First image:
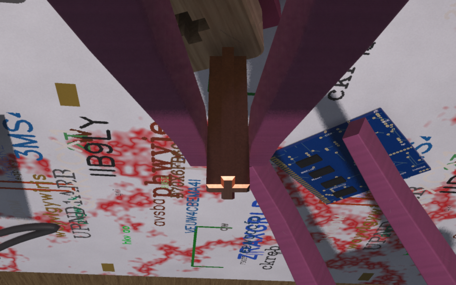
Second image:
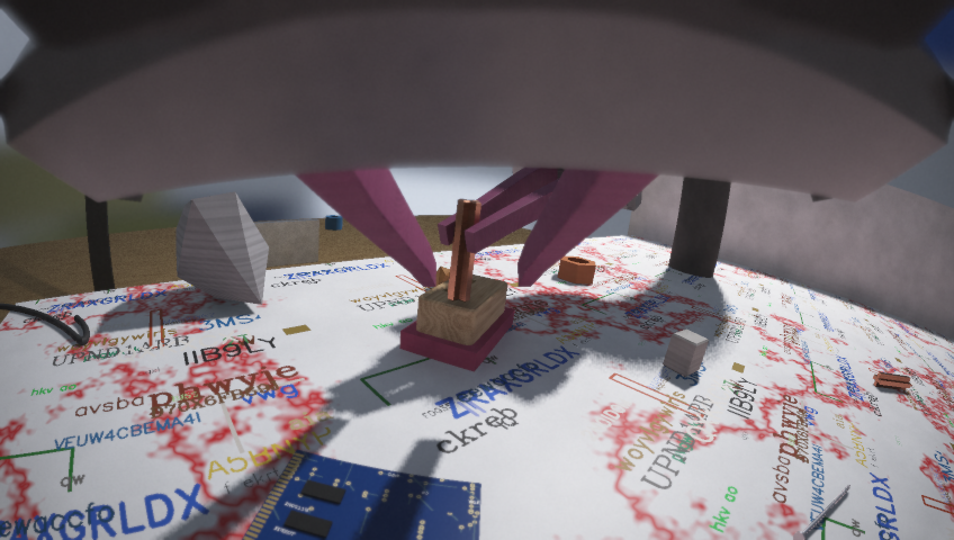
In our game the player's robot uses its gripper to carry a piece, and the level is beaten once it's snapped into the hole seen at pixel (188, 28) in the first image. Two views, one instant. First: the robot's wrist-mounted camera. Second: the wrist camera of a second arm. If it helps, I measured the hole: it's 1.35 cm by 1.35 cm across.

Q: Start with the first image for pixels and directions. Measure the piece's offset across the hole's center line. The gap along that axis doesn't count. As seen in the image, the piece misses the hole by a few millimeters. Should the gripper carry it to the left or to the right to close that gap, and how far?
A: To the left, 13.6 mm
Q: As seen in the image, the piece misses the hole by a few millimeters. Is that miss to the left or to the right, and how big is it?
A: To the right, 13.6 mm
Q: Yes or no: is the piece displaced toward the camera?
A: No
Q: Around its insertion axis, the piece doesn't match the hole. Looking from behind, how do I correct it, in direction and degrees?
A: Counter-clockwise by 18.7°
